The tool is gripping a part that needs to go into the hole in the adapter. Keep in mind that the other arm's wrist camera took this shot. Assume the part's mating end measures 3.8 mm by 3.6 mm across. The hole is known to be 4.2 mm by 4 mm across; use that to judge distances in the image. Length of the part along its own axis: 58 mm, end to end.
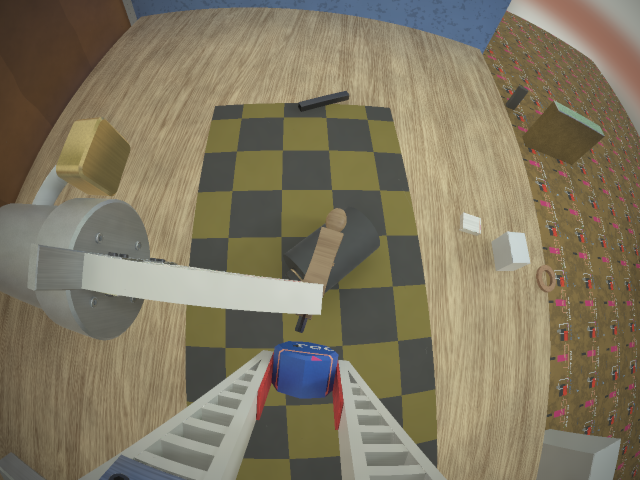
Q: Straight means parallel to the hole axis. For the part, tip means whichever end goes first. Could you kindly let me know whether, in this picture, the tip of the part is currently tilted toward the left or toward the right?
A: The tip is tilted toward the left.
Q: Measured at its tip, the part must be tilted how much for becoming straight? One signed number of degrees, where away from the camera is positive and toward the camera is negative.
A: +13°
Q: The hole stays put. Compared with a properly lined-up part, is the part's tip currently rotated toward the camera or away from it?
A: The tip is rotated 13° toward the camera.
